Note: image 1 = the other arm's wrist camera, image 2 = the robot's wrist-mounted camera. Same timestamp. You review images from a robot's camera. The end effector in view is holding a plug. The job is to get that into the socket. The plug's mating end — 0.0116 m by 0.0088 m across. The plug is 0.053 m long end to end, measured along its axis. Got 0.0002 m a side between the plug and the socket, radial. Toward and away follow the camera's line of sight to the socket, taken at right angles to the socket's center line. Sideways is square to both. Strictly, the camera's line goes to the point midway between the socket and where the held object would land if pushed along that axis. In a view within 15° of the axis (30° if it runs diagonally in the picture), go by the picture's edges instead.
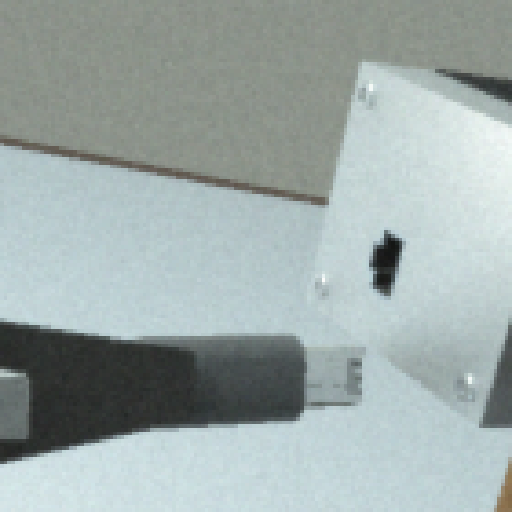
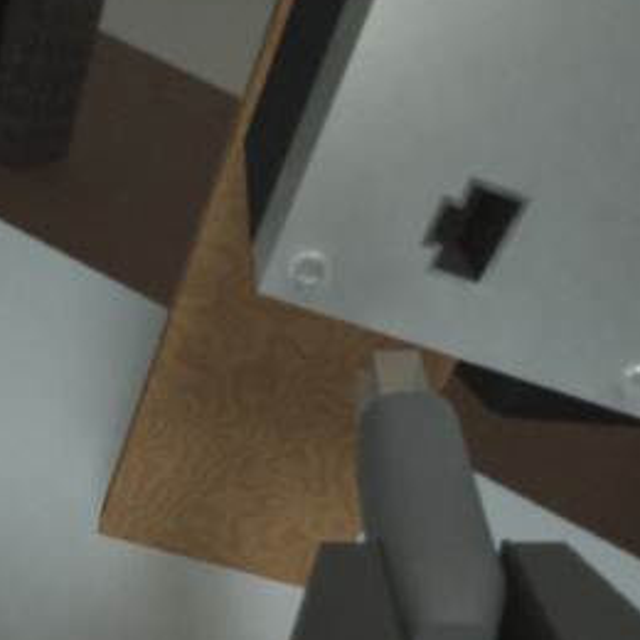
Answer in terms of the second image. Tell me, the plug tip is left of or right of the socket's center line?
Left
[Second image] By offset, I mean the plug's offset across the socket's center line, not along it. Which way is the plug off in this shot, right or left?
It's off to the left.
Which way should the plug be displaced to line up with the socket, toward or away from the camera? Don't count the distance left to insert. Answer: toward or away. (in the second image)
toward
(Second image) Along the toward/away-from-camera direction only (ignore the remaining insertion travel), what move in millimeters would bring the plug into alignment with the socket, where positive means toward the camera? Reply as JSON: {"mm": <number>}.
{"mm": 16.0}
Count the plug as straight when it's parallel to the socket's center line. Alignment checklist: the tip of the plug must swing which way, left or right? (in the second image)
left
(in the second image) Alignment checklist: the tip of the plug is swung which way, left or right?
right
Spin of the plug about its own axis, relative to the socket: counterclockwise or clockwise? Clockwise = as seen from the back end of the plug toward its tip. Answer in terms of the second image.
Counterclockwise
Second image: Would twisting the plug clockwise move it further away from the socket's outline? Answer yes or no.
No
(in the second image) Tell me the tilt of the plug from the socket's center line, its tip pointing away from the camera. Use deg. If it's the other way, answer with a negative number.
-1
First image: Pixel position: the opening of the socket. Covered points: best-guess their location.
(387, 264)
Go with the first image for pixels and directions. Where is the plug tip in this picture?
(354, 374)
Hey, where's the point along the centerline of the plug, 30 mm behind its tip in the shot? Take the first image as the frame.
(223, 380)
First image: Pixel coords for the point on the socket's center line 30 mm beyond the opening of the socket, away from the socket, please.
(256, 258)
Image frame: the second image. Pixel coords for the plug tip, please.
(391, 384)
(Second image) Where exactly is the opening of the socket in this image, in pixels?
(476, 235)
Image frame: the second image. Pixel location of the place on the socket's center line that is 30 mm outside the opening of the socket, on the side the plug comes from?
(538, 339)
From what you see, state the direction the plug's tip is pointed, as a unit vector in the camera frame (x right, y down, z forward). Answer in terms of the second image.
[0.03, -0.61, 0.79]
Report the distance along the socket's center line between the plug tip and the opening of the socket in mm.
0.4 mm
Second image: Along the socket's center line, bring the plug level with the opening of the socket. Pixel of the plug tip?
(391, 382)
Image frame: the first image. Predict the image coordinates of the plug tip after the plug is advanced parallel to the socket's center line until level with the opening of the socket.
(356, 374)
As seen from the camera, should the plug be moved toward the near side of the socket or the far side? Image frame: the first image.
near
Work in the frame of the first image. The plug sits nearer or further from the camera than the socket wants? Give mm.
Further, 9.9 mm.
